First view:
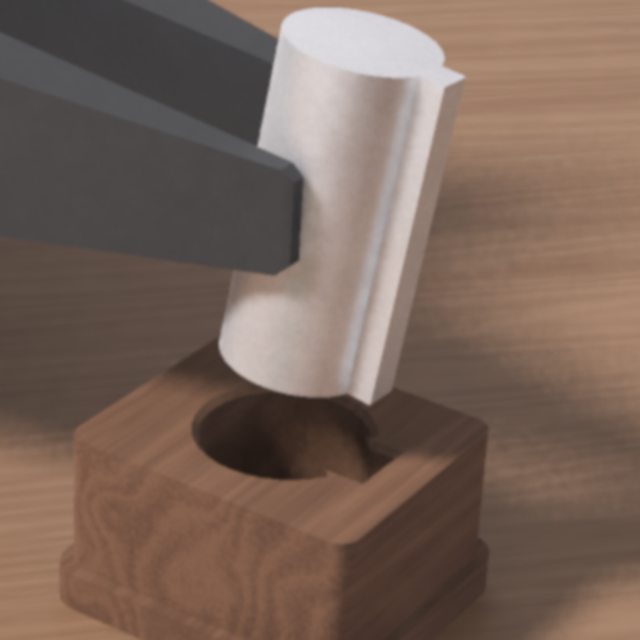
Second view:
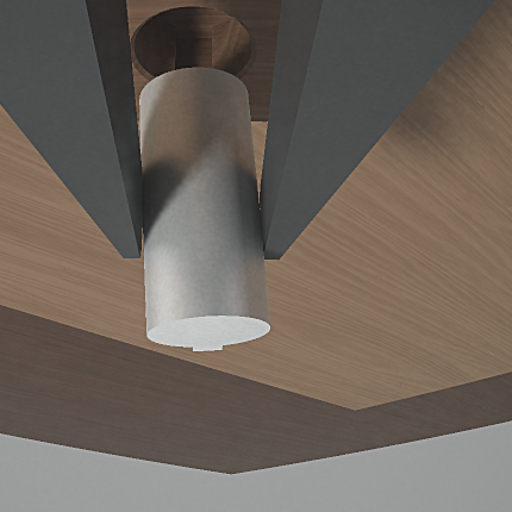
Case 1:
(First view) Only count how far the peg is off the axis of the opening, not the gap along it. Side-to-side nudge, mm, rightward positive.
-1.0 mm
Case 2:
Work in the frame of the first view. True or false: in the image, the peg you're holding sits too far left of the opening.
False
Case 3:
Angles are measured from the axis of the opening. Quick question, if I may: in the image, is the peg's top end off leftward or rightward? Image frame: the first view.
It is off 8° rightward.
